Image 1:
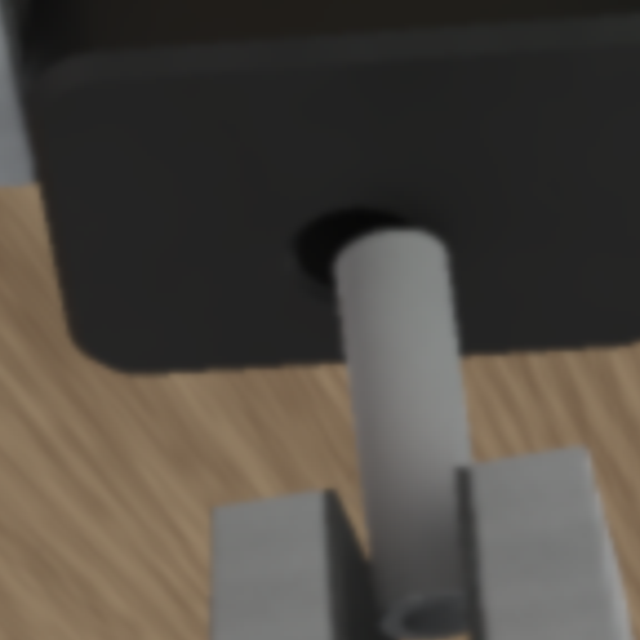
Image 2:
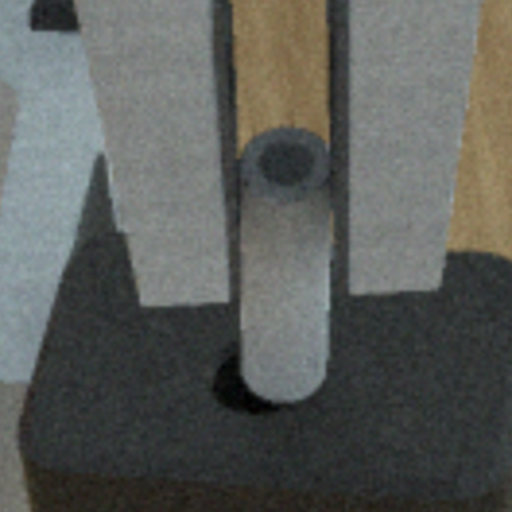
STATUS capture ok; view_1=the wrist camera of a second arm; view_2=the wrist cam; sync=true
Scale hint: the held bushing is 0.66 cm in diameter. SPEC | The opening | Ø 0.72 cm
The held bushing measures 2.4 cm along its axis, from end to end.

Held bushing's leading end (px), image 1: (390, 261)
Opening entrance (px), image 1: (355, 258)
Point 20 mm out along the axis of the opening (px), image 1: (365, 527)
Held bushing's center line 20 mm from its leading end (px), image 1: (427, 563)
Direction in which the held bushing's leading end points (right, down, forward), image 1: [-0.08, -0.94, 0.32]
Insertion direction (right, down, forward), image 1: [0.01, -0.88, 0.48]
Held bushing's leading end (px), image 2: (284, 366)
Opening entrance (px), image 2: (257, 374)
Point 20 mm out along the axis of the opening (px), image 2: (245, 167)
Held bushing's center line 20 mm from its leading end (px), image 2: (286, 196)
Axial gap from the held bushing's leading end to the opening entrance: 1 mm
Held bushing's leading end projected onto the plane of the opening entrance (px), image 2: (284, 373)
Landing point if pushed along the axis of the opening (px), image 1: (390, 252)

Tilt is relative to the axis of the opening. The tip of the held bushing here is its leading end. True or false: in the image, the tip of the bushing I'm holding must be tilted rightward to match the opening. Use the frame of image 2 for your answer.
True

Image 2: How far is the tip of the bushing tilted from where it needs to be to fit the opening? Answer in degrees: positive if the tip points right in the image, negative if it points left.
-2°

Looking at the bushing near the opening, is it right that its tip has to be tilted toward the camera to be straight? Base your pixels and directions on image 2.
Yes

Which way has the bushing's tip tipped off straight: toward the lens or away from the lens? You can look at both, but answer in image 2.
Away from the lens, by 11°.

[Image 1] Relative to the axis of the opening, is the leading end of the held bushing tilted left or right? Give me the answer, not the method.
Left

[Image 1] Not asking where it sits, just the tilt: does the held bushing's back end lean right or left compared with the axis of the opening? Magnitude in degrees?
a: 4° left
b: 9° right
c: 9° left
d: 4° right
d

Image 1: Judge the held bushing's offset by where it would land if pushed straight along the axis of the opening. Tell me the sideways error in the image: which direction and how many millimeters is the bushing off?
Right, 2 mm
